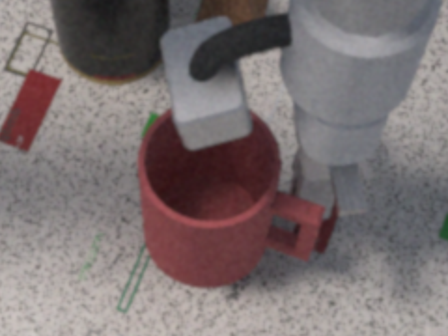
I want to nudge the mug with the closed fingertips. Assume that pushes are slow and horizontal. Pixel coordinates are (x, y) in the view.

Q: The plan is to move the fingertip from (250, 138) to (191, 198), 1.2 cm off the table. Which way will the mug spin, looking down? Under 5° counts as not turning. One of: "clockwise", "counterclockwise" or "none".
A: counterclockwise
